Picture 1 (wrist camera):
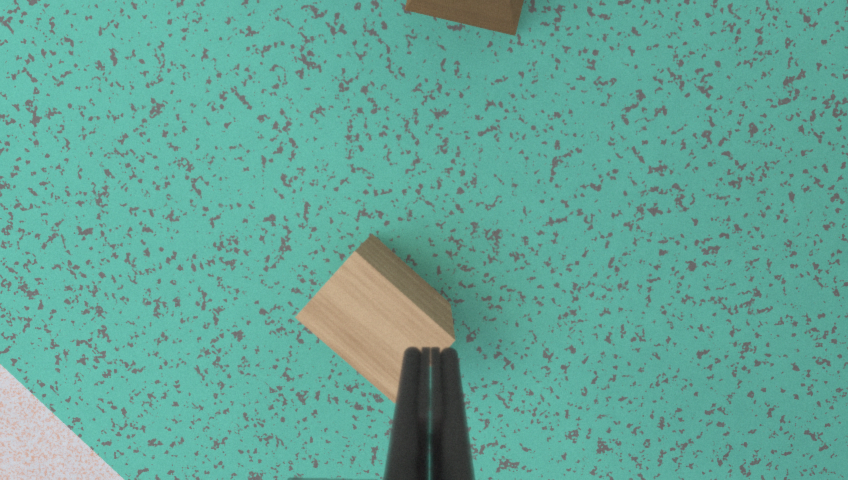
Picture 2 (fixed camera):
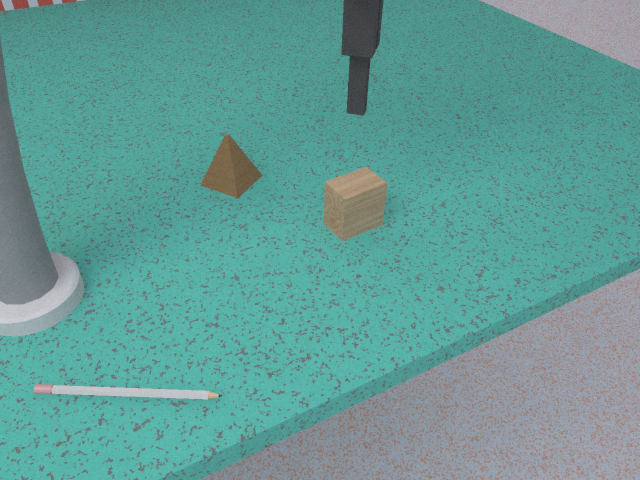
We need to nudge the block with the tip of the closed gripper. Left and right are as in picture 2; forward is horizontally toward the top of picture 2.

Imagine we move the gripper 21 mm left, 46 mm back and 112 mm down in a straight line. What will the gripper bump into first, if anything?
The block
